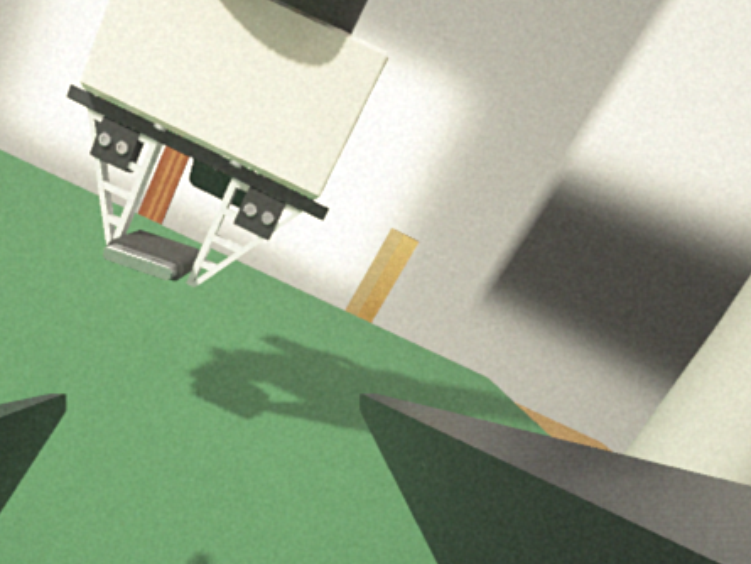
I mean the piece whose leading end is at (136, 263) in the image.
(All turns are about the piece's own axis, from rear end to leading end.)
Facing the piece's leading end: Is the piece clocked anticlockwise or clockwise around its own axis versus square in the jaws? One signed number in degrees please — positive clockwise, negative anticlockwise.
-8
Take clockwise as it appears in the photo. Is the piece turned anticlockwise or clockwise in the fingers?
Anticlockwise
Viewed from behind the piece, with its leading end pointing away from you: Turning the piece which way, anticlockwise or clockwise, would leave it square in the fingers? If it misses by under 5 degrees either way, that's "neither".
Anticlockwise
